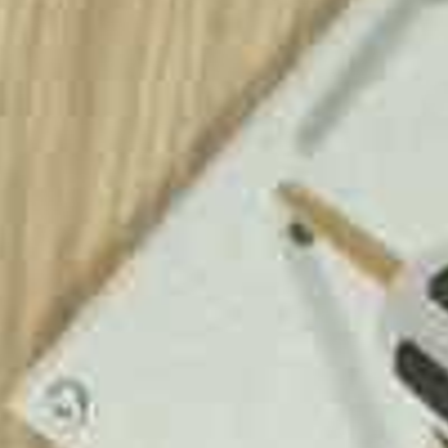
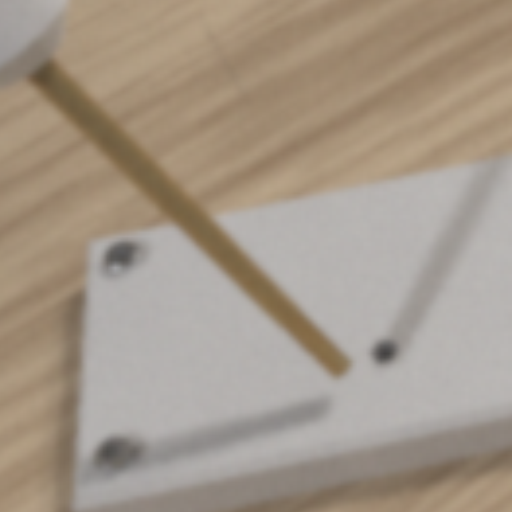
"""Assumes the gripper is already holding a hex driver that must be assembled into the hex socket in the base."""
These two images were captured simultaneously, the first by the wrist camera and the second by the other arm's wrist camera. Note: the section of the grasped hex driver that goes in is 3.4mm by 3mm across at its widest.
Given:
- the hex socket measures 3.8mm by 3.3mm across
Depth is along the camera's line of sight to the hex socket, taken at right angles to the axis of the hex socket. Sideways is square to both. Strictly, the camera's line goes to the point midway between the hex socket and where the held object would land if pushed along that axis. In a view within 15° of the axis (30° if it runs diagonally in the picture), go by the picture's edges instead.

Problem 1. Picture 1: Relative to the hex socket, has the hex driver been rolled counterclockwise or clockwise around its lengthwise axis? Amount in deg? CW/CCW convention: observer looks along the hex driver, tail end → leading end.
Unclear from this view: probably between 19.0° clockwise and 15.0° counterclockwise. A closer look or another angle would help.
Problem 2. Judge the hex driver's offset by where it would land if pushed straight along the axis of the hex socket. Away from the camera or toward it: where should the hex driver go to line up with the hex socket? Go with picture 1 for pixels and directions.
Away from it
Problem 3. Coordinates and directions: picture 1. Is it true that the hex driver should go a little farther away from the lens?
Yes
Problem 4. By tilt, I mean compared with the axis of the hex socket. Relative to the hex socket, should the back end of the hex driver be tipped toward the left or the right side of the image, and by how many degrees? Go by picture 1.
Toward the left side, 20.0 degrees
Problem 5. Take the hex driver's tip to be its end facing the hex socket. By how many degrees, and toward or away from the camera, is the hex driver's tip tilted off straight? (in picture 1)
18.0 degrees, away from the camera.
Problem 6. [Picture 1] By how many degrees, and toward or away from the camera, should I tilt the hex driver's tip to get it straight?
18.0 degrees, toward the camera.
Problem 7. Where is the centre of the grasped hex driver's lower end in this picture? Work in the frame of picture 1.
[287, 192]
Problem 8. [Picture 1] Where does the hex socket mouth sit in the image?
[303, 232]
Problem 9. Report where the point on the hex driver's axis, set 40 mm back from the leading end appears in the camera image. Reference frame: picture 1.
[407, 284]
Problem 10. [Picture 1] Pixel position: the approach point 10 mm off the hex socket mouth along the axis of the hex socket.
[286, 263]
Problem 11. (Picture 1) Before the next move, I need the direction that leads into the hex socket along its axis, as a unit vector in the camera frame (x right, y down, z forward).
[-0.01, -0.23, 0.97]
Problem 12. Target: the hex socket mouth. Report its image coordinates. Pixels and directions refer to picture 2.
[384, 351]
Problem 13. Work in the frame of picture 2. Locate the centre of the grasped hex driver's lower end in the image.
[342, 369]
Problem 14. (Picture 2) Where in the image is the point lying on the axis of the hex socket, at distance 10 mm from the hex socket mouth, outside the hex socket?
[361, 307]
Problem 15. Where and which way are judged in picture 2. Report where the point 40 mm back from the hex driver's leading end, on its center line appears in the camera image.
[105, 134]
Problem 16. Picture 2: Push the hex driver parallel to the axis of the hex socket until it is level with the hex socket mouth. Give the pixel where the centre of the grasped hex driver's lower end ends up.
[353, 388]
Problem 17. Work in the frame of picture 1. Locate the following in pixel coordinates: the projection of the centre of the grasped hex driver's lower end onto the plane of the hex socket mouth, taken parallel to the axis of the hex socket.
[295, 179]
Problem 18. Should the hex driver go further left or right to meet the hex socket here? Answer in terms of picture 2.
right
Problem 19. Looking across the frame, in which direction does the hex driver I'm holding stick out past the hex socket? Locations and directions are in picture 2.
To the left.
